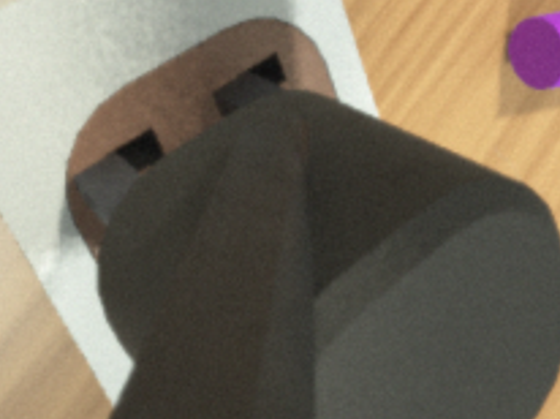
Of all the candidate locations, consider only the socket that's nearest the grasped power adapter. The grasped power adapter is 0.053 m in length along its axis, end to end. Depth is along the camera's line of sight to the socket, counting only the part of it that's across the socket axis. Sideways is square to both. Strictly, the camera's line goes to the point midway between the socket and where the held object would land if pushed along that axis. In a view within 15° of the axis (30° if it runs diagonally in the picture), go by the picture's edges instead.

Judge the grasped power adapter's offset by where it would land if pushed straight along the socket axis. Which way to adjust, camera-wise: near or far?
Far.
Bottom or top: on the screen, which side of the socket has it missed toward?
bottom
